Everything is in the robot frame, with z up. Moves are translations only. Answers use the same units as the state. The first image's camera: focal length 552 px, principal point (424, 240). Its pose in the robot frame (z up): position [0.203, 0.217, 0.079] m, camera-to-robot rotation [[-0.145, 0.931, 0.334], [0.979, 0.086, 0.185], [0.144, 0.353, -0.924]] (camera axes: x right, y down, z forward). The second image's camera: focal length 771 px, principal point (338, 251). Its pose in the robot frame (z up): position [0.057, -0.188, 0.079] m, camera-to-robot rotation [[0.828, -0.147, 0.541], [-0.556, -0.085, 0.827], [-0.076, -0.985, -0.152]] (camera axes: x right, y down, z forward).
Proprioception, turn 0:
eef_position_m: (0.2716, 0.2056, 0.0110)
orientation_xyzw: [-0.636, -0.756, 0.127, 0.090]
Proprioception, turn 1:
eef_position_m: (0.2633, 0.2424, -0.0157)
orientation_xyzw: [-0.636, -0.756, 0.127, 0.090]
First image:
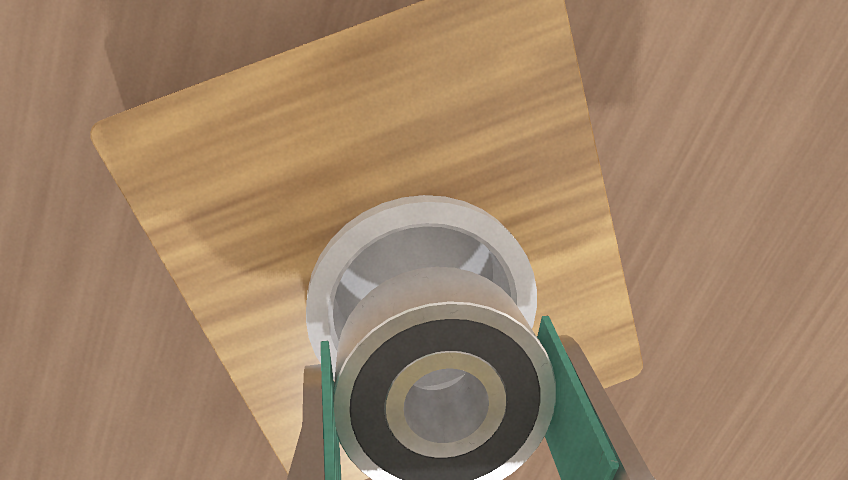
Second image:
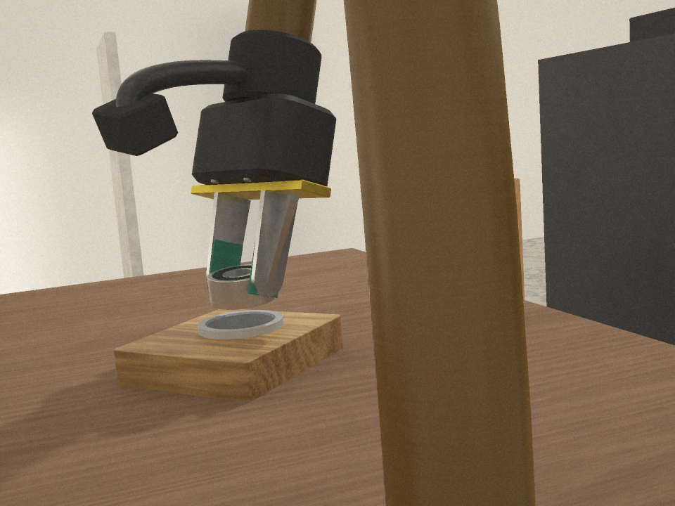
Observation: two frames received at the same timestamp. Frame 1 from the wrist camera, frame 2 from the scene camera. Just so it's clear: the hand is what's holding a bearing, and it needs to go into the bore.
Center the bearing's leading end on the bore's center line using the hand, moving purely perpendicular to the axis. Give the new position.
(0.2595, 0.2414, -0.0157)

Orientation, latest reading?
[-0.636, -0.756, 0.127, 0.090]

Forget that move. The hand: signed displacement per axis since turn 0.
(-0.0083, 0.0368, -0.0267)
